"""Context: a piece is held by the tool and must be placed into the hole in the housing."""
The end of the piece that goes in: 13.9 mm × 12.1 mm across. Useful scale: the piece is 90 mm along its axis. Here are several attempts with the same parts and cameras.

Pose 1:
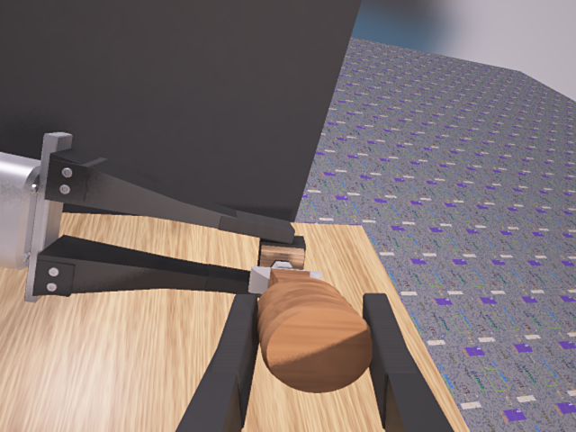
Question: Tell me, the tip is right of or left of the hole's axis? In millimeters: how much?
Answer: 0.0 mm
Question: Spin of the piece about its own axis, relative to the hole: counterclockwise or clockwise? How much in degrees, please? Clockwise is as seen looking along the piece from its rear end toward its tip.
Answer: 1° clockwise
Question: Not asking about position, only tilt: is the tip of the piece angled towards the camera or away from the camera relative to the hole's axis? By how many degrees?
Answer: 6° away
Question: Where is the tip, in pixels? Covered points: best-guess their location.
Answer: (281, 272)
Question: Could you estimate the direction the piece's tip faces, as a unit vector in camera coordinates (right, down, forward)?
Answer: [-0.15, -0.13, 0.98]

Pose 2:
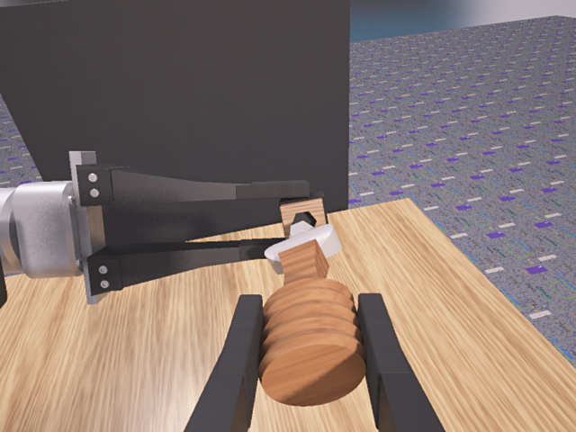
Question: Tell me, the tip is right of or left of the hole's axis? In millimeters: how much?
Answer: 1.0 mm left
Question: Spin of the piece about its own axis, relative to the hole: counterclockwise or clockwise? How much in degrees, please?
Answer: 14° counterclockwise
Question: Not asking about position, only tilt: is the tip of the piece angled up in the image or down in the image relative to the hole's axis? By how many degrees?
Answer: 18° up
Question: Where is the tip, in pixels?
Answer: (301, 231)
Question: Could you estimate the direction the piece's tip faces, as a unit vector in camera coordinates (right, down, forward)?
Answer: [-0.01, -0.47, 0.88]

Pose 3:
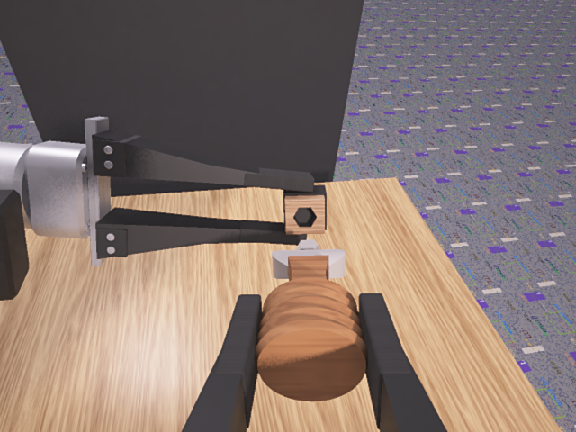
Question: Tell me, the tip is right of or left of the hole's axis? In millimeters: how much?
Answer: 1.5 mm right
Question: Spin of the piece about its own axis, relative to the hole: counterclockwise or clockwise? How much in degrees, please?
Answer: 0°
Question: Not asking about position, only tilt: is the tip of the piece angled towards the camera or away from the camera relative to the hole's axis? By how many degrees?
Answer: 0°
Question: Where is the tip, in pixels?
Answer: (308, 250)
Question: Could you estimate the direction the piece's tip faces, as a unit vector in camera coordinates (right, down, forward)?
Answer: [0.04, -0.32, 0.95]

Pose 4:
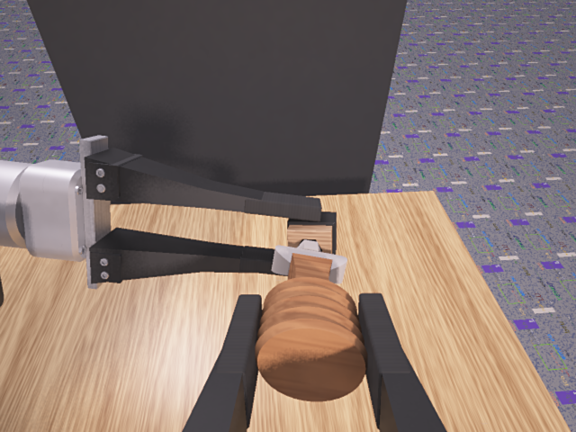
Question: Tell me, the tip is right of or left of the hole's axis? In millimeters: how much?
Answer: 0.1 mm left
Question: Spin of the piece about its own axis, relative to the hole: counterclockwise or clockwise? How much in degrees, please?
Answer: 12° clockwise
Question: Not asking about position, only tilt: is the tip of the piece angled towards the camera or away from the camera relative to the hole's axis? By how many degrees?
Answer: 2° away
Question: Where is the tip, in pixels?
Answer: (308, 250)
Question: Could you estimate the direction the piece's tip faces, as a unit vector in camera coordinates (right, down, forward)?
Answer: [0.04, -0.31, 0.95]

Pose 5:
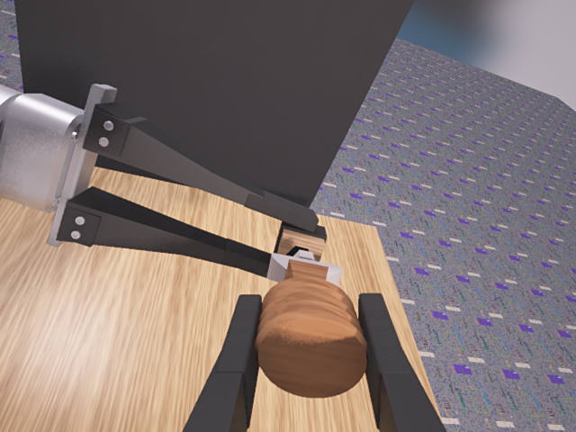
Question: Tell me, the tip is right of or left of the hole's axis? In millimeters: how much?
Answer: 2.5 mm right
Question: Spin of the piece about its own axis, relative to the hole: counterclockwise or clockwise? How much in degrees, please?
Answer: 3° counterclockwise
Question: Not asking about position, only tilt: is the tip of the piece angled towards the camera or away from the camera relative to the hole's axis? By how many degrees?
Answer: 3° away
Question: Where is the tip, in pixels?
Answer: (303, 261)
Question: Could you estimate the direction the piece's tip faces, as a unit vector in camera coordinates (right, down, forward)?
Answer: [0.01, -0.22, 0.98]

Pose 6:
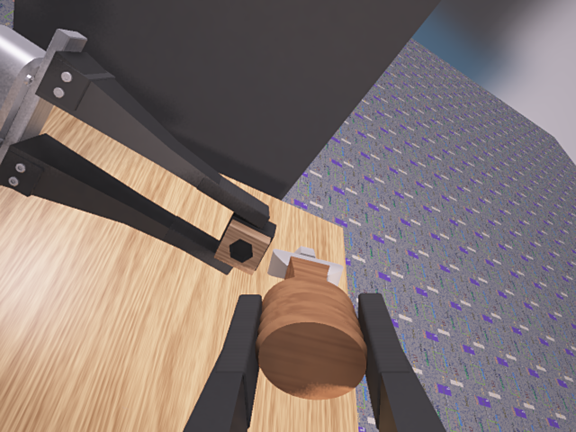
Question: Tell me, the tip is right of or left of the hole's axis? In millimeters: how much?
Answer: 33.6 mm right
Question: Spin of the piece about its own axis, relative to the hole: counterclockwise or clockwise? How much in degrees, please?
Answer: 13° counterclockwise
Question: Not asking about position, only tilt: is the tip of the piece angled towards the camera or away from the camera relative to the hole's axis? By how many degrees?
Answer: 4° away
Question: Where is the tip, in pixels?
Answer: (304, 257)
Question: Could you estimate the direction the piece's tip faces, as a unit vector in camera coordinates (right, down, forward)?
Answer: [0.01, -0.25, 0.97]

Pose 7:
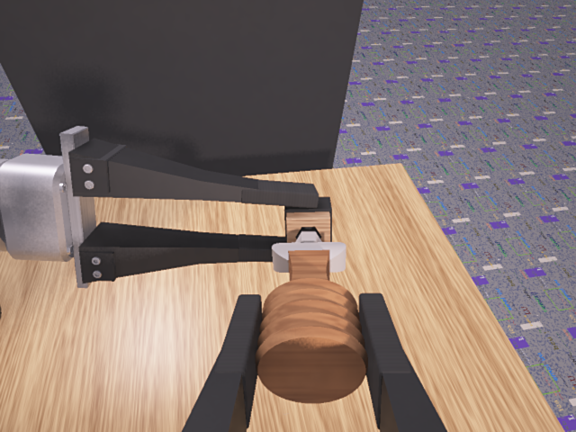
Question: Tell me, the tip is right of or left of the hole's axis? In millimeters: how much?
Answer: 0.0 mm
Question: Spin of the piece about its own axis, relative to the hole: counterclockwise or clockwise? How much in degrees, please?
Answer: 0°
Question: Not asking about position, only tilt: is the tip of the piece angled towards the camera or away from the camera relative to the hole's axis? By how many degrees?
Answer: 0°
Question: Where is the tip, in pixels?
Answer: (308, 241)
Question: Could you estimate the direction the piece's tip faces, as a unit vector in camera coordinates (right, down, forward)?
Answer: [0.04, -0.39, 0.92]

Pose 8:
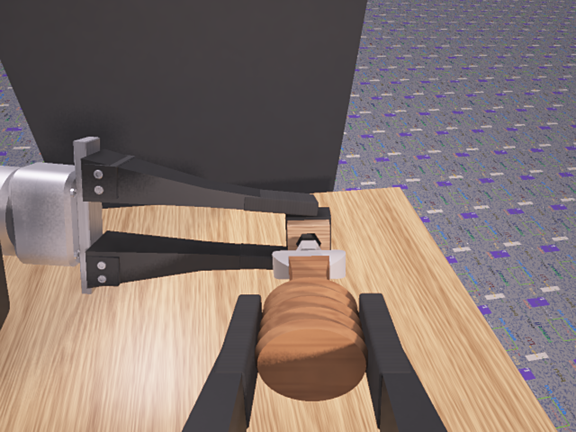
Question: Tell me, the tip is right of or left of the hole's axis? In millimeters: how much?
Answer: 0.0 mm
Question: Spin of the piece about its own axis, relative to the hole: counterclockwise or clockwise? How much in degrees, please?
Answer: 0°
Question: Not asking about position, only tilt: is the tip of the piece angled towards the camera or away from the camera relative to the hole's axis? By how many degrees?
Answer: 0°
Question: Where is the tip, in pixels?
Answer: (308, 250)
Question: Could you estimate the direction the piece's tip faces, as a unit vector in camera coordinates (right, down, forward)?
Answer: [0.04, -0.31, 0.95]
